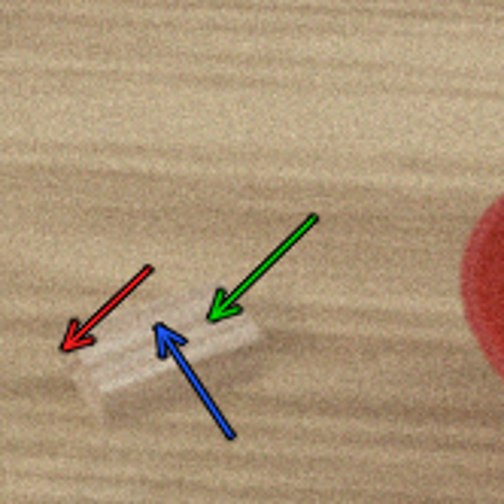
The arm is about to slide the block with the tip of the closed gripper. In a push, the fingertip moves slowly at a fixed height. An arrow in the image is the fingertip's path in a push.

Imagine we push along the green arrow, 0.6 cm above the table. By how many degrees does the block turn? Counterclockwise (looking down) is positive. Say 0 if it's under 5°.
0
